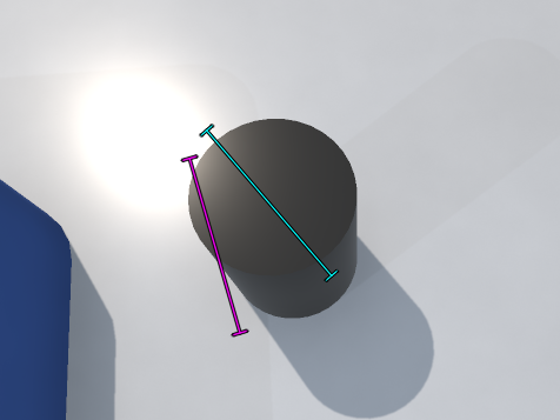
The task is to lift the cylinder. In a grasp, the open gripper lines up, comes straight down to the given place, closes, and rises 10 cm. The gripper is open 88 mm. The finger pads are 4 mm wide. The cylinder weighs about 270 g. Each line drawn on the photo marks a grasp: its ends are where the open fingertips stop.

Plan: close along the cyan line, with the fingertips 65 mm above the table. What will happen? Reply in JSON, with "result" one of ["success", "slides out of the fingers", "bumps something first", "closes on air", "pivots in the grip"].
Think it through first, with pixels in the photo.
Open fingertips: (206, 130) and (331, 275)
Way in: clear.
The fingers overlap it by 20 mm from their tips.
Width at the pads: 66 mm
Once gripped, the pads press on it head-on.
Weight: about 270 g
Center of mass: (285, 229), 1 mm horizontally from the middle of where it's gripped
The pads can hold that.
Answer: {"result": "success"}
